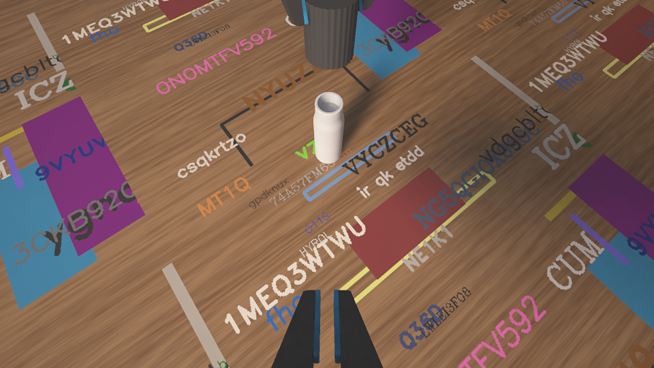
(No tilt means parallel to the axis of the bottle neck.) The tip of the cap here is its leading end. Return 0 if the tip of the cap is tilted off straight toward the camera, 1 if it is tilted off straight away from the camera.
0
